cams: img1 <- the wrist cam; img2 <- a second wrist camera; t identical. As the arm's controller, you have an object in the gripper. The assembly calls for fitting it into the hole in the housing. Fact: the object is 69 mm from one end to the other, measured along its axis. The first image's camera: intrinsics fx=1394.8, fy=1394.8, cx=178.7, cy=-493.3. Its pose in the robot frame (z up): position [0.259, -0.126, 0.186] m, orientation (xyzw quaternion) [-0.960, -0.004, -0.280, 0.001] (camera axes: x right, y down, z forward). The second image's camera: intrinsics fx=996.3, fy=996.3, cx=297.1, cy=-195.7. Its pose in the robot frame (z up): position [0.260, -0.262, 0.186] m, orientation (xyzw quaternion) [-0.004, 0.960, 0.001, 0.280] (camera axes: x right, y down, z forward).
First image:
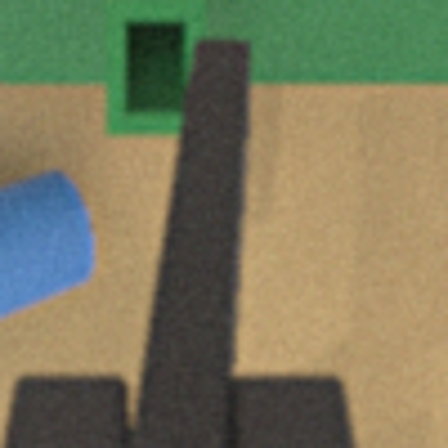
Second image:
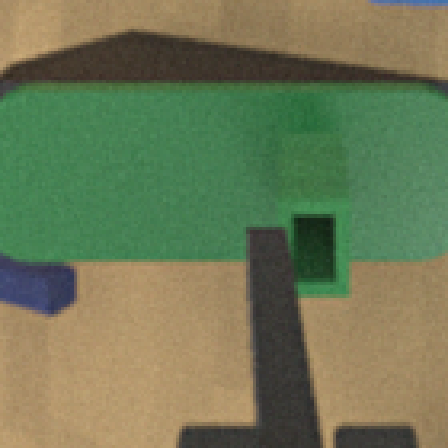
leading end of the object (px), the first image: x=222, y=83
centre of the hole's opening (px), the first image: x=155, y=67
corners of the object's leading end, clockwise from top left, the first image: x=194, y=37, x=250, y=39, x=250, y=129, x=194, y=127
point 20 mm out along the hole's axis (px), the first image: x=151, y=148
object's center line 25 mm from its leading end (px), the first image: x=209, y=201
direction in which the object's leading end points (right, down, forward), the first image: [0.08, -0.03, 1.00]
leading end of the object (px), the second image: x=266, y=260
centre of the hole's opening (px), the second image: x=314, y=248
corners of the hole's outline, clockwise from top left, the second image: x=292, y=214, x=336, y=214, x=336, y=282, x=292, y=282
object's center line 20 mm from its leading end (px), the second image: x=273, y=322
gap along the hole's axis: 4.2 mm
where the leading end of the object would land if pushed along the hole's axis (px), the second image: x=267, y=248
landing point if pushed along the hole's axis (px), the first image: x=221, y=68
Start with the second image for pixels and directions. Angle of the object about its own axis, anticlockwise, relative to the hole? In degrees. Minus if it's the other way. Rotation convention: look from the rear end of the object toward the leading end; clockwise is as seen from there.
0
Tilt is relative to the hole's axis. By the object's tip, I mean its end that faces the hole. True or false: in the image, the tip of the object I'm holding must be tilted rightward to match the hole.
True
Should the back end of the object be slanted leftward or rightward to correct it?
It should be slanted leftward.
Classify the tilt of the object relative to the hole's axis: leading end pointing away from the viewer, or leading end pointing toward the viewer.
away
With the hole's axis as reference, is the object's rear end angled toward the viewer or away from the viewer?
toward
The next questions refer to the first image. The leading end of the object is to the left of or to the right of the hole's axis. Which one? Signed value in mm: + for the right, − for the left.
7.6
